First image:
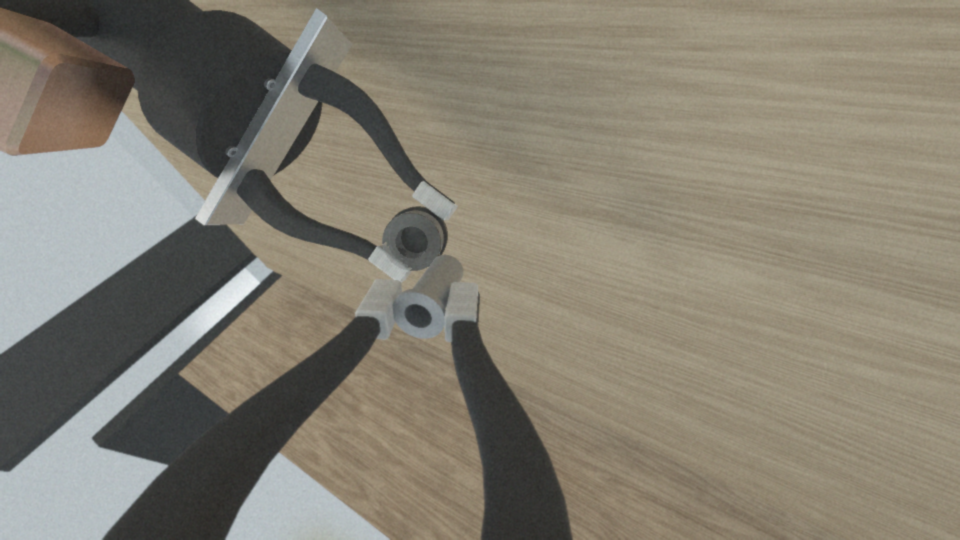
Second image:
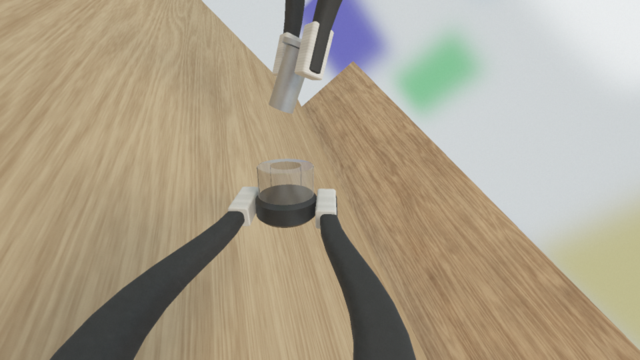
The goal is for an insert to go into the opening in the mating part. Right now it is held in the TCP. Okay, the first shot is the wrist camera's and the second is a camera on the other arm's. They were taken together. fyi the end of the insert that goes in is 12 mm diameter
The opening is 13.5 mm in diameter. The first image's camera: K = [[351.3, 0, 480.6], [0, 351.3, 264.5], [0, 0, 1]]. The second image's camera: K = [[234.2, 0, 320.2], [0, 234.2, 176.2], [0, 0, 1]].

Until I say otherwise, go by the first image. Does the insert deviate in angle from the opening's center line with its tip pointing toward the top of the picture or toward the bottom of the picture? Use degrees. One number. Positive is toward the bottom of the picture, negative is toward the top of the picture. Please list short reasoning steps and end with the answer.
Tip at (447, 269)
20 mm back along its center line: (428, 300)
If it were straight, that would be at (443, 284)
The difference has a component of 16.2 px toward the bottom of the picture
At about 3.13 px/mm, that's 16.2 / 3.13 = 5.2 mm
Its back end leans asin(5.2 / 20) = 15° that way, so its tip points toward the top of the picture
Answer: -15

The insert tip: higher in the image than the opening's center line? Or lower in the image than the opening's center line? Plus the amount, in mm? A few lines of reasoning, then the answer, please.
Tip at (447, 269), opening at (411, 242)
Gap along the axis ≈ 23.2 mm
Pushed straight in, it lands at (450, 257)
Its miss has a component of 14.7 px toward the bottom of the picture
Scale that way ≈ 2.34 px/mm
Offset = 14.7 / 2.34 = 6.3 mm
Answer: lower, 6.3 mm

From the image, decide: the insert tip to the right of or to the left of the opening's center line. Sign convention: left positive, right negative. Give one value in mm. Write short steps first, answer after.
Tip at (447, 269), opening at (411, 242)
Gap along the axis ≈ 23.2 mm
Pushed straight in, it lands at (450, 257)
Its miss has a component of 38.7 px right
Scale that way ≈ 2.39 px/mm
Offset = 38.7 / 2.39 = 16.2 mm
Answer: -16.2

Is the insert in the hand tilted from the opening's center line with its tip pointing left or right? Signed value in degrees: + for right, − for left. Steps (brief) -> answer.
Tip at (447, 269)
20 mm back along its center line: (428, 300)
If it were straight, that would be at (443, 284)
The difference has a component of 16.0 px left
At about 3.27 px/mm, that's 16.0 / 3.27 = 4.9 mm
Its back end leans asin(4.9 / 20) = 14° that way, so its tip points right
Answer: 14
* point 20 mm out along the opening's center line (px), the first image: (402, 251)
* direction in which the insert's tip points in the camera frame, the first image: [0.21, -0.46, 0.86]
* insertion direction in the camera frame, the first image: [-0.03, -0.22, 0.98]
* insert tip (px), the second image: (280, 108)
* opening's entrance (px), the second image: (285, 165)
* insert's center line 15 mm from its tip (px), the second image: (291, 76)
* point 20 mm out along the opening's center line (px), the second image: (284, 118)
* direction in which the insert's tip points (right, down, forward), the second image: [-0.37, 0.87, 0.34]
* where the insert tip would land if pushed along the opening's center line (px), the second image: (282, 156)
